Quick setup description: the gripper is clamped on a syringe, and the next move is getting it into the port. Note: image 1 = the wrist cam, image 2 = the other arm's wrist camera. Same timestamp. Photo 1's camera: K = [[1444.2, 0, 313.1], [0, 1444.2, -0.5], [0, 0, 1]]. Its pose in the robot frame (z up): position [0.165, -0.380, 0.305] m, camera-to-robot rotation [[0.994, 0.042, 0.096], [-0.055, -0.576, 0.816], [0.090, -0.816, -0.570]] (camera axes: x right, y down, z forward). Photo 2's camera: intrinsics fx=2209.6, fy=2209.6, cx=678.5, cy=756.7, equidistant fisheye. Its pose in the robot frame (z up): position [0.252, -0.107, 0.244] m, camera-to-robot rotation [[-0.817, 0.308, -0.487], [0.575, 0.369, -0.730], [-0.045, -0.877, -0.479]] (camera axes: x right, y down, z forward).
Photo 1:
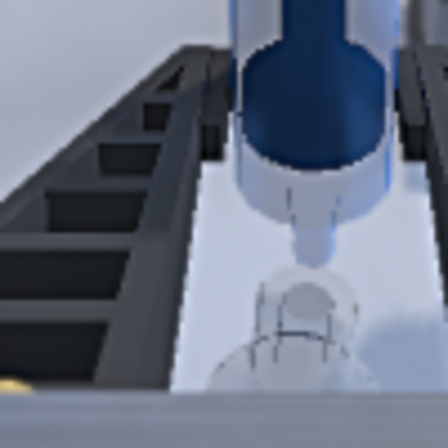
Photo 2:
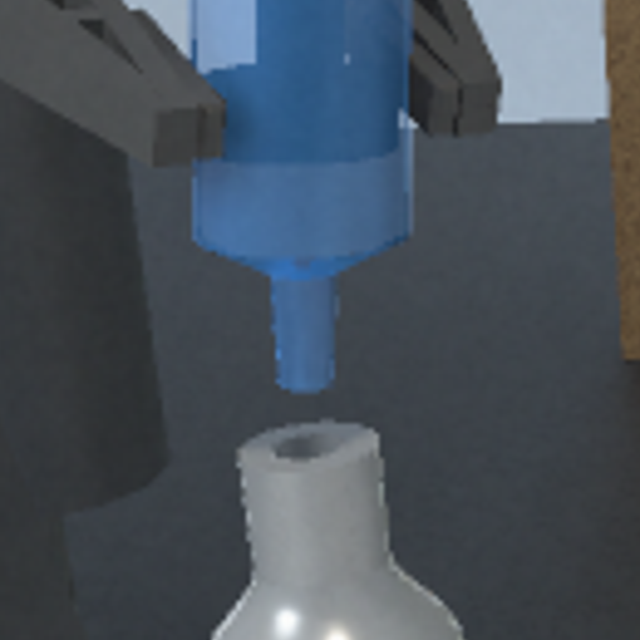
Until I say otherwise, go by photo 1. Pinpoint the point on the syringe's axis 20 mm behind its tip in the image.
(313, 118)

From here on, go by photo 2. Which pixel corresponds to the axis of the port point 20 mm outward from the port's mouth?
(282, 212)

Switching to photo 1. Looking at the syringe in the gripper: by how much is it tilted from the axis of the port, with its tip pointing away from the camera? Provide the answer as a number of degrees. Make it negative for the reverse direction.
0.6

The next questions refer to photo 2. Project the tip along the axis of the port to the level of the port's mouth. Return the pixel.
(314, 452)

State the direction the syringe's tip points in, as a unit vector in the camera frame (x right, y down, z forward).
[-0.03, 0.90, 0.43]

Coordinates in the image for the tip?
(306, 383)

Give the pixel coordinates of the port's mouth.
(308, 446)

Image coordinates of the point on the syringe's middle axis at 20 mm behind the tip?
(301, 140)

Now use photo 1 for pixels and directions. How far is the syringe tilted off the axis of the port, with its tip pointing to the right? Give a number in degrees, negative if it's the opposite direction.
5.1

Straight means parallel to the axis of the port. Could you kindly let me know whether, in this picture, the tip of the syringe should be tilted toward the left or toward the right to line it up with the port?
The tip should be tilted toward the left.

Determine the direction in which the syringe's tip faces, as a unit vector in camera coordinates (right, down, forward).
[0.00, 0.82, 0.58]

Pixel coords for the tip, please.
(313, 254)

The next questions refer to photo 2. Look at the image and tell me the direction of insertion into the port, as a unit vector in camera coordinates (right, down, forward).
[0.04, 0.88, 0.48]

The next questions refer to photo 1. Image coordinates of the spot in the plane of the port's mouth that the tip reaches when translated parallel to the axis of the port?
(308, 290)

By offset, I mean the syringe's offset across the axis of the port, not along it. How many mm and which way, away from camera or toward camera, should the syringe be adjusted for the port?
1.7 mm toward the camera.

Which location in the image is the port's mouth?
(307, 301)

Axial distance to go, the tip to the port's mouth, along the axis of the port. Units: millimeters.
6.0 mm

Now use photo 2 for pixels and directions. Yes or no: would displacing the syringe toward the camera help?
No

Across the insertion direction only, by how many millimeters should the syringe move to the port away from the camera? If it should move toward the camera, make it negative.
+1.6 mm
